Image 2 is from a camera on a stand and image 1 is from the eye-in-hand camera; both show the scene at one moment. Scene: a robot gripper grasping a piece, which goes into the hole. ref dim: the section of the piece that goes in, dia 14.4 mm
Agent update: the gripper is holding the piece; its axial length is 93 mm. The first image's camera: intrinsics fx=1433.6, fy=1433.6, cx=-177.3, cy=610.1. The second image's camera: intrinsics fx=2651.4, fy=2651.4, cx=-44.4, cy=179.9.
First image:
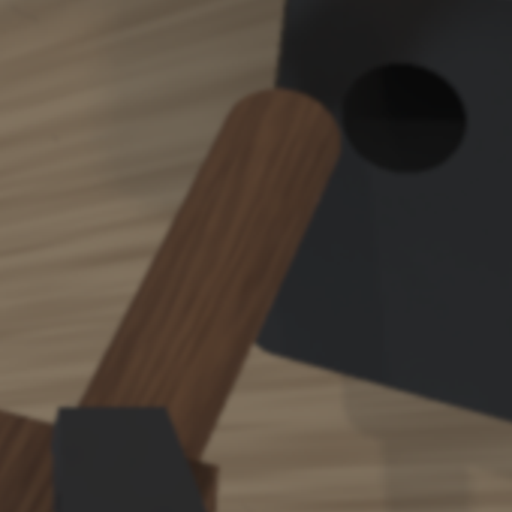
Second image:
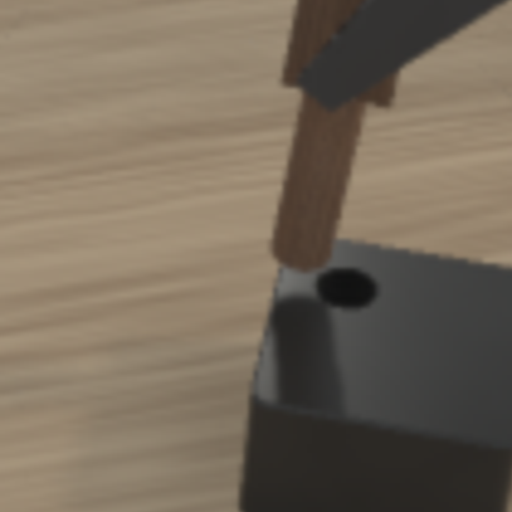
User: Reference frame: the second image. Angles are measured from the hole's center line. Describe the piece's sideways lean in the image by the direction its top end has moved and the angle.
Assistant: Right, 4.1°
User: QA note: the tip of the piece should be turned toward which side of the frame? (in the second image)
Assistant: Right
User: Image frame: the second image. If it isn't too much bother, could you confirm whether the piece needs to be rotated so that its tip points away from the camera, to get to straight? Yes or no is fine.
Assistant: No
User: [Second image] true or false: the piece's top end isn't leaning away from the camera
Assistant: true
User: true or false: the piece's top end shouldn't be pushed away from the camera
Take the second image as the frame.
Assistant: false
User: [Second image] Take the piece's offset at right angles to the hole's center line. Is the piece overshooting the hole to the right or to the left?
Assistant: left
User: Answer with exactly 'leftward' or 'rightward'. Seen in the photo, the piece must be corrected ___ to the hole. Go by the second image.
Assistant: rightward
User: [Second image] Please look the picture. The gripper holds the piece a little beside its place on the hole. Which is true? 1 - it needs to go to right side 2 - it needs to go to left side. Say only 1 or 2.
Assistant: 1
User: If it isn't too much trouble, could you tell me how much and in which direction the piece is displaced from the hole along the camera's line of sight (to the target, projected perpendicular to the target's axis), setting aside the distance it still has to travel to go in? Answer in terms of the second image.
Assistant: 1.0 mm away from the camera
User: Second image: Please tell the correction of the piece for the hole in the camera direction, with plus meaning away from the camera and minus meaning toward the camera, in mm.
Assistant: -1.0 mm
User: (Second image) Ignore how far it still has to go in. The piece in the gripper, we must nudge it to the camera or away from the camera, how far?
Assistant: To the camera, 1.0 mm.
